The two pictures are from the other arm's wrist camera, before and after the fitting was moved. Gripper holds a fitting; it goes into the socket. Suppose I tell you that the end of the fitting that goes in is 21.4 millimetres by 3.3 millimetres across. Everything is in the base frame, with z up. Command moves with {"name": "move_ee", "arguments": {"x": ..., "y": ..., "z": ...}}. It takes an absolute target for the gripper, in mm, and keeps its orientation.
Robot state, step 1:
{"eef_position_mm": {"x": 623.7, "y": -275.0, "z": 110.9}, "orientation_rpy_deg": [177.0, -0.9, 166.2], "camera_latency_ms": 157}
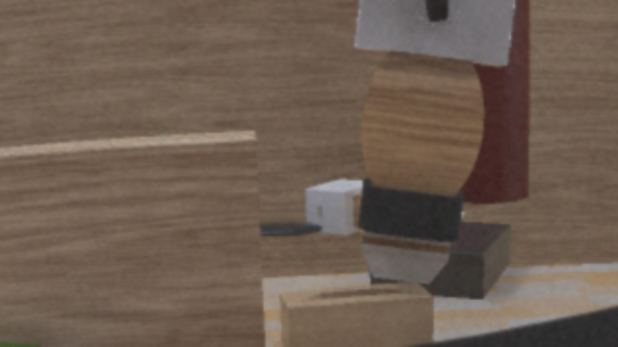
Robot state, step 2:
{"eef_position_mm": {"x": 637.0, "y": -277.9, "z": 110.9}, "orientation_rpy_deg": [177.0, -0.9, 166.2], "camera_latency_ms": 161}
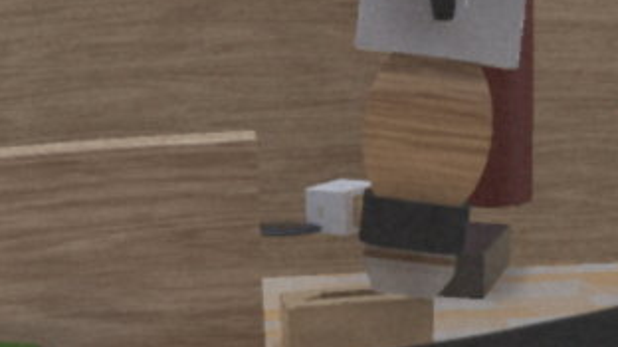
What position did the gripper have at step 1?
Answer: {"x": 623.7, "y": -275.0, "z": 110.9}
